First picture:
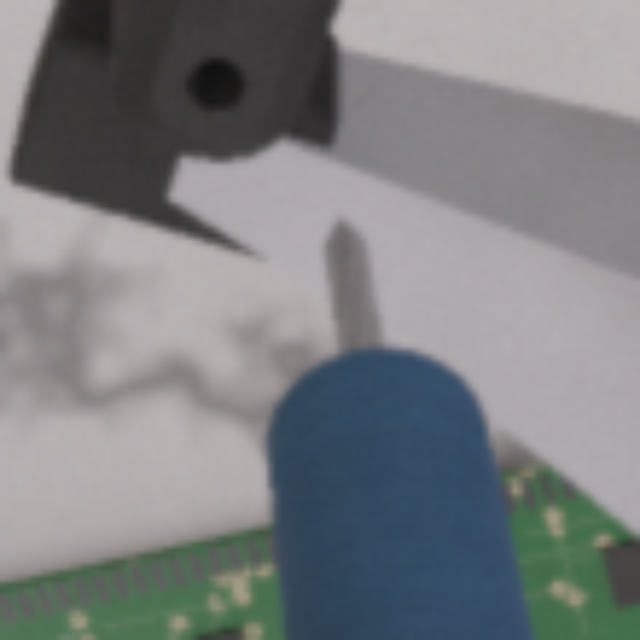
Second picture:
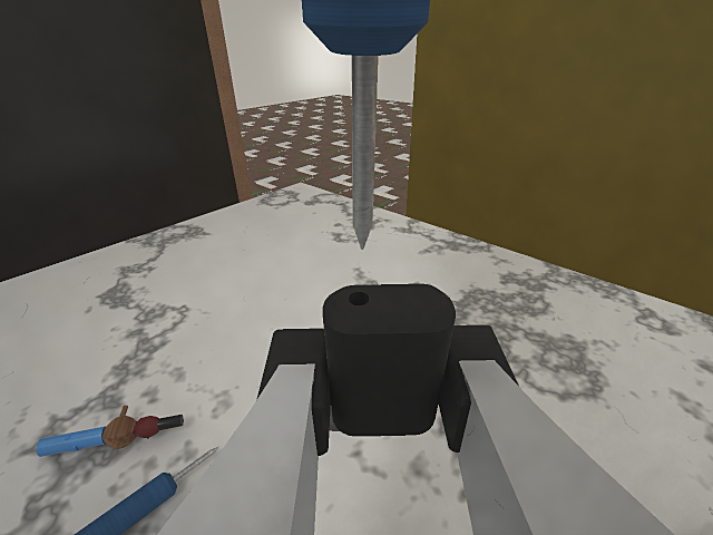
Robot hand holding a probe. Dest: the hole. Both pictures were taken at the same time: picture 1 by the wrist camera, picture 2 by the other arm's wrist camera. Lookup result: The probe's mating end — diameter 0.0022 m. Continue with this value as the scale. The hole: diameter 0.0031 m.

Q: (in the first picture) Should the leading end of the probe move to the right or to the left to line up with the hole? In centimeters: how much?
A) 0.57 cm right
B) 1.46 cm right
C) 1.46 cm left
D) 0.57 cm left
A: D
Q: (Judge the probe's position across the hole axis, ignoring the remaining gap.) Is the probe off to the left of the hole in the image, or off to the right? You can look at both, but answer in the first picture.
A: It's off to the right.
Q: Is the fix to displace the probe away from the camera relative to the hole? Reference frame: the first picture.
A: No
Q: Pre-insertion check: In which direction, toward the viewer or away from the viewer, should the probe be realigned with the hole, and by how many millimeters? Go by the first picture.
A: Toward the viewer, 1.9 mm
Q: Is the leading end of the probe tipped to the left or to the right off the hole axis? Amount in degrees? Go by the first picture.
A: left, 1.1 deg
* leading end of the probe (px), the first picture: [340, 219]
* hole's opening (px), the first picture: [216, 85]
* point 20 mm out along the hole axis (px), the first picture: [226, 264]
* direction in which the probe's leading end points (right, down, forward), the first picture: [-0.02, -0.45, 0.89]
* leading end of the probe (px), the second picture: [362, 248]
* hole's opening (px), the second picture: [358, 298]
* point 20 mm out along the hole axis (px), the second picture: [356, 168]
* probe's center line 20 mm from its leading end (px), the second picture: [365, 47]
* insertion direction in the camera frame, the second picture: [0.01, 0.79, 0.61]
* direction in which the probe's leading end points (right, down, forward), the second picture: [0.00, 0.79, 0.62]
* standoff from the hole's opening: 1.28 cm
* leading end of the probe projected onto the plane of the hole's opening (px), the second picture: [362, 327]
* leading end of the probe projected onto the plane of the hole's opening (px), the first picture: [326, 108]
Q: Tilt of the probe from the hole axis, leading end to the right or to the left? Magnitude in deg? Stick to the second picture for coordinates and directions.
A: left, 0.9 deg
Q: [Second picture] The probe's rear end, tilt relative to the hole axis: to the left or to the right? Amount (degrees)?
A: right, 0.9 deg
